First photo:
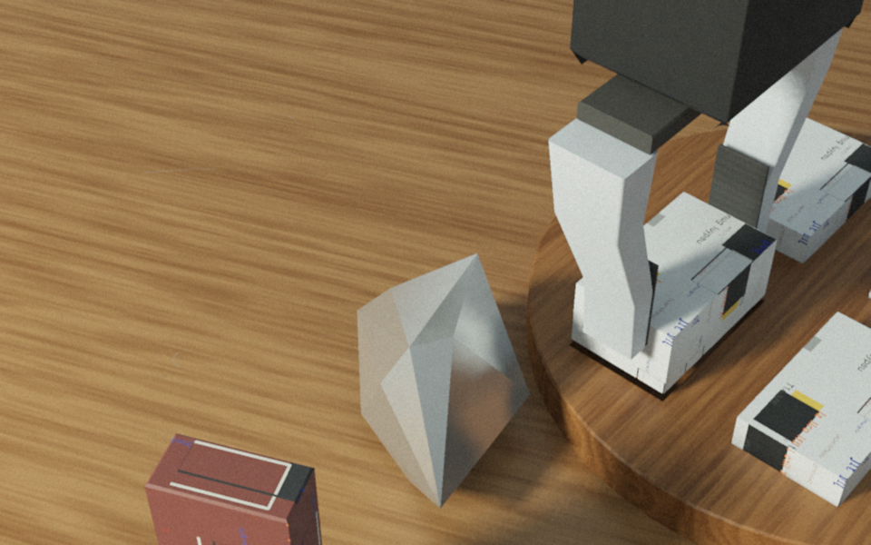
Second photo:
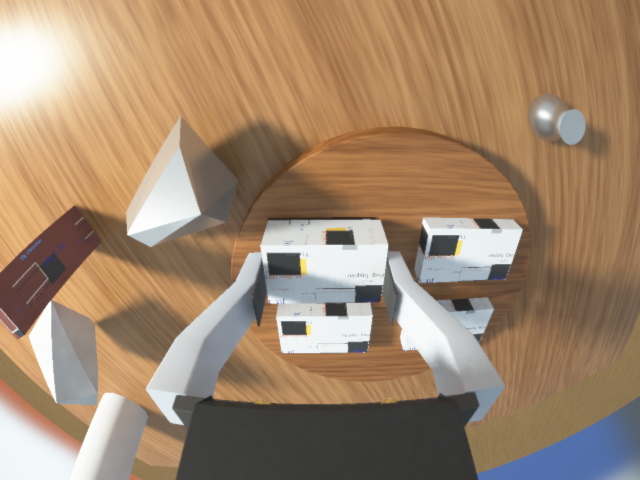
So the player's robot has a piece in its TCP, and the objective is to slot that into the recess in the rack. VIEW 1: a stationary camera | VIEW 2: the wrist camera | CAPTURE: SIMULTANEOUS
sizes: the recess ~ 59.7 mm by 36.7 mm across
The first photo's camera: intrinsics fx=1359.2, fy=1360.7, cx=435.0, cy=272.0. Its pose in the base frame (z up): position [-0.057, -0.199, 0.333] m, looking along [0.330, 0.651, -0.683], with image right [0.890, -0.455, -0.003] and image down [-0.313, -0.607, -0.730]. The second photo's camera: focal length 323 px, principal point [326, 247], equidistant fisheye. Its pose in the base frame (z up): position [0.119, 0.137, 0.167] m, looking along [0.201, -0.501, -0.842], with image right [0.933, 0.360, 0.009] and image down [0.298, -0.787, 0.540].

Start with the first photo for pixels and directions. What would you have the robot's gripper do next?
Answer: It's lined up and straight, so guide it straight in.
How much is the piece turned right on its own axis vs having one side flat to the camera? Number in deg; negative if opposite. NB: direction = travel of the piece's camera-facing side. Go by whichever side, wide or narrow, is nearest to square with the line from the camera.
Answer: -28.1
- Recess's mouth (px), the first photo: [668, 322]
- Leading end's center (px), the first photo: [669, 316]
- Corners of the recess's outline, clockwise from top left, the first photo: [568, 345], [673, 251], [765, 300], [662, 401]
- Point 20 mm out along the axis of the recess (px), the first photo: [675, 278]
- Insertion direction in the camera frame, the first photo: [0.00, 0.73, 0.68]
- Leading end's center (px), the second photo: [324, 248]
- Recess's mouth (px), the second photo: [323, 246]
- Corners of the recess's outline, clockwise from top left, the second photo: [267, 218], [379, 217], [374, 272], [273, 273]
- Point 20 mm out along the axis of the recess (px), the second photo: [323, 267]
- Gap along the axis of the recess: 2.5 mm
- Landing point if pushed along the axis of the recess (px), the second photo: [324, 246]
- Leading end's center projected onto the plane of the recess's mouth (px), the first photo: [668, 321]
